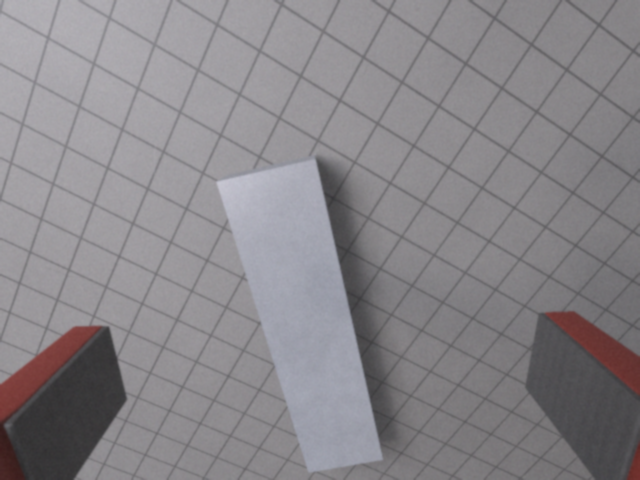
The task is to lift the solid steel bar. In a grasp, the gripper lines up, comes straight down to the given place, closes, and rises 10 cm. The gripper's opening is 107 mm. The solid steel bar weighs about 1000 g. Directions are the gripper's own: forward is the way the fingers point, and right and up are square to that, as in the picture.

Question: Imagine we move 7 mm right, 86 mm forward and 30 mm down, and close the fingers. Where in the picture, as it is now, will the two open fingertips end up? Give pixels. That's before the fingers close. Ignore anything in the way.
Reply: (231, 304) and (441, 297)

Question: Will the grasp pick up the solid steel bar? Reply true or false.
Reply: true
